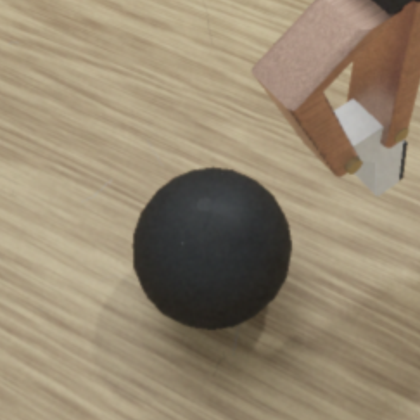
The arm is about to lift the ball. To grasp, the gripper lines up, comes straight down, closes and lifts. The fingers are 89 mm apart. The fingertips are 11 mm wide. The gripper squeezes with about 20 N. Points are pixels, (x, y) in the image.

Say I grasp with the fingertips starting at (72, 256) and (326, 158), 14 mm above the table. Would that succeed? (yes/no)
no
